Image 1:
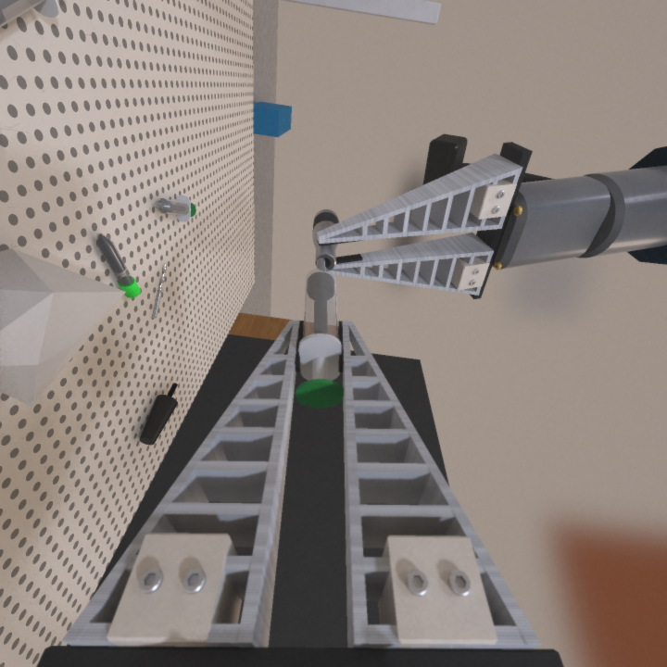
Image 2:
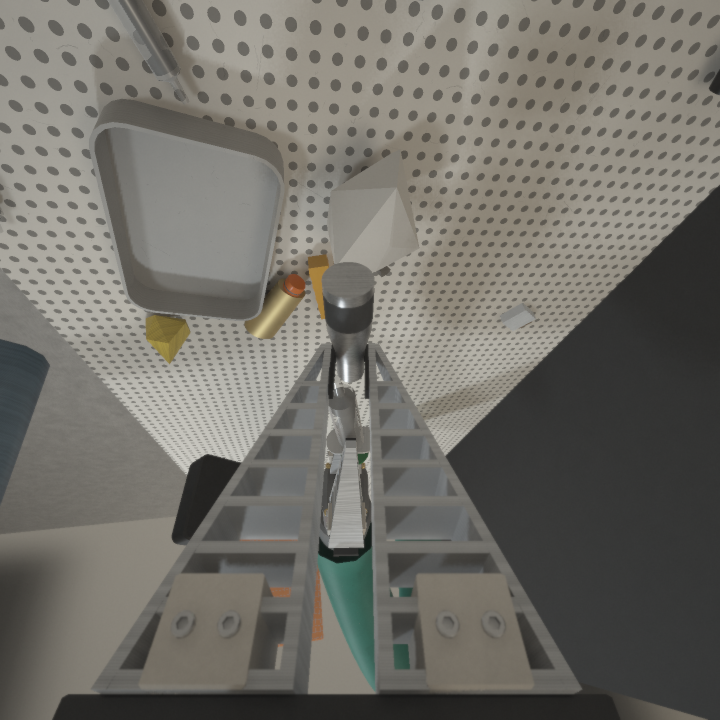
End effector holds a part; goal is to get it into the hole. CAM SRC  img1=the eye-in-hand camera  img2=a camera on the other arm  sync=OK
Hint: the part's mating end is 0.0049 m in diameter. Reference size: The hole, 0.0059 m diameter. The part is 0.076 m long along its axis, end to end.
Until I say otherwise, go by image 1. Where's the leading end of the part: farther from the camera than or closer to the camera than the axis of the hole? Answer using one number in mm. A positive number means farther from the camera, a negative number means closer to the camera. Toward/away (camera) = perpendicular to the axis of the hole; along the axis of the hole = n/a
-6.1

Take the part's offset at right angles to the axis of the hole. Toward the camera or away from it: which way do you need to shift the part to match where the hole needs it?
Away

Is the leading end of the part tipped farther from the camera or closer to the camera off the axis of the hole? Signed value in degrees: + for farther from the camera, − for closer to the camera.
-6

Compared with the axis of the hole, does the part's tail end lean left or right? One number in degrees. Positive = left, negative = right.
-1

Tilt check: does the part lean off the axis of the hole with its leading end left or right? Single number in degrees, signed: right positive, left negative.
-1
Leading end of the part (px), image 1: [320, 261]
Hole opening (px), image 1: [325, 263]
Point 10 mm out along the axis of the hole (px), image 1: [325, 273]
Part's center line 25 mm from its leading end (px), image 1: [320, 295]
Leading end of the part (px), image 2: [335, 379]
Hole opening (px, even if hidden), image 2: [350, 371]
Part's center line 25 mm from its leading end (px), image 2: [343, 408]
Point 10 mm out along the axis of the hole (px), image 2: [350, 385]
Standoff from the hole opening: 8.4 mm
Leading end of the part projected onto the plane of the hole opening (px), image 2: [335, 367]
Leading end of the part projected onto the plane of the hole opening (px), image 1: [321, 252]
